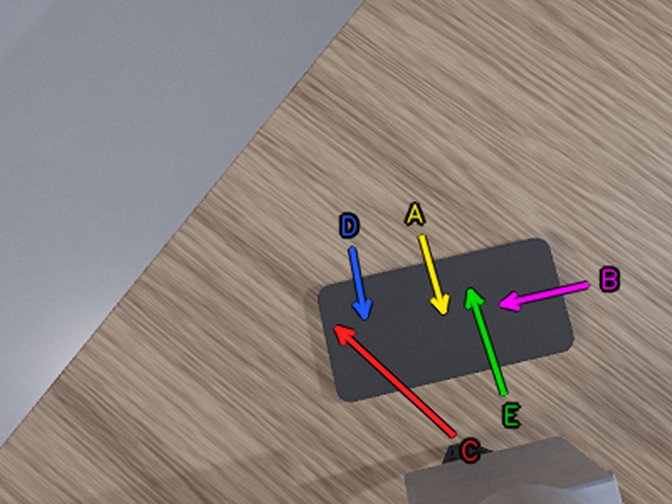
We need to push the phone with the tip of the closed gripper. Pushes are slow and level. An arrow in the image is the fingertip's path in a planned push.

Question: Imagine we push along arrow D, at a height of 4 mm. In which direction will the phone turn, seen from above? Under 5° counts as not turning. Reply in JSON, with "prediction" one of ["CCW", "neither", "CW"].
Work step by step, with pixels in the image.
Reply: The push goes from [352, 249] to [364, 316].
In the image, it goes mostly down.
The center of mass is at [444, 317].
The push's line passes left of the center of mass.
Pushing down, left of the center of mass, turns it counterclockwise.
Answer: {"prediction": "CCW"}
